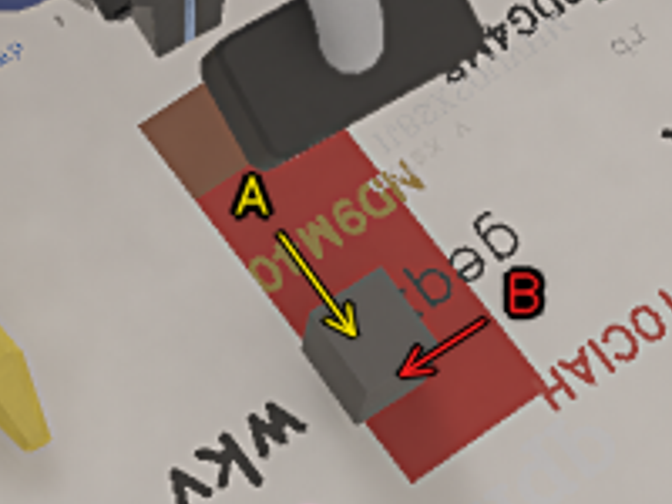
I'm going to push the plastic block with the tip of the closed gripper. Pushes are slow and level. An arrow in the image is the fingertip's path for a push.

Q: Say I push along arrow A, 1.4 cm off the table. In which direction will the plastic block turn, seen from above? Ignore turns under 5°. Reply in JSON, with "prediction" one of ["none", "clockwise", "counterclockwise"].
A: {"prediction": "none"}
